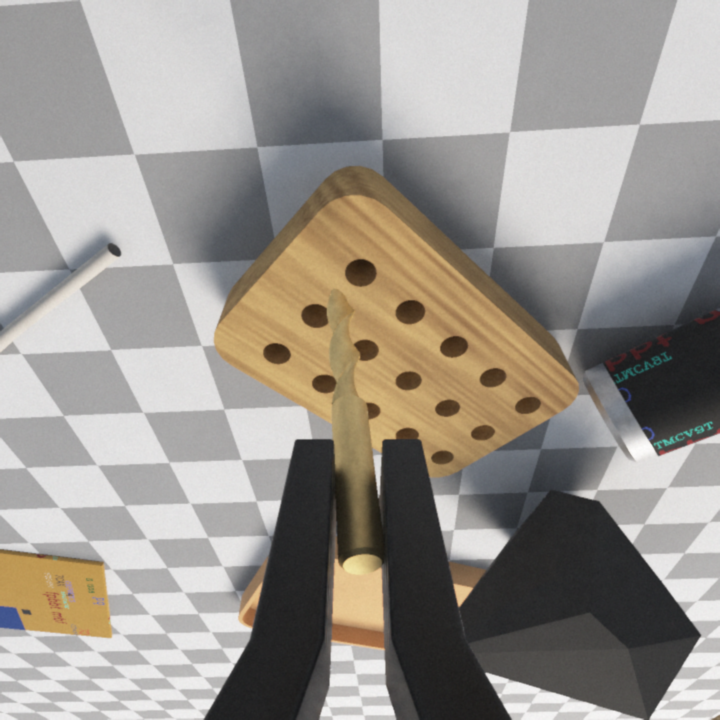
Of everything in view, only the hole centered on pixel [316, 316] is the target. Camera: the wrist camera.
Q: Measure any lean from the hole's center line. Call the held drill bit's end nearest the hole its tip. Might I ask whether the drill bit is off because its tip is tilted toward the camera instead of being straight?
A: No

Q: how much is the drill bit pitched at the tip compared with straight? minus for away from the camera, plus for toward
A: -2°

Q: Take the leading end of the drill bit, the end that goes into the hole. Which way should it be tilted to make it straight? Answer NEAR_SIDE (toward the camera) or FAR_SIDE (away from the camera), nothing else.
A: NEAR_SIDE

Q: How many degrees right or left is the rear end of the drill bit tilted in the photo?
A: 4° right.

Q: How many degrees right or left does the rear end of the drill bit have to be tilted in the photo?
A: 4° left.

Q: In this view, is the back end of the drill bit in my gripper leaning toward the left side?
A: No

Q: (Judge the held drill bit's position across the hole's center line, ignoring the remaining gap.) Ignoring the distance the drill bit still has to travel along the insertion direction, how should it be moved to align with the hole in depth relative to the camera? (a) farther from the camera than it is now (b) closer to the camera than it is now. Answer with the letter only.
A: a

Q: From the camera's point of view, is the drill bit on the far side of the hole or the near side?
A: The near side

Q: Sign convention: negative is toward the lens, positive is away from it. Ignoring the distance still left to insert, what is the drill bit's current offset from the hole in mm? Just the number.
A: -14.6

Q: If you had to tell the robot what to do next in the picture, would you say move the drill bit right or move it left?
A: I'd say move it left.
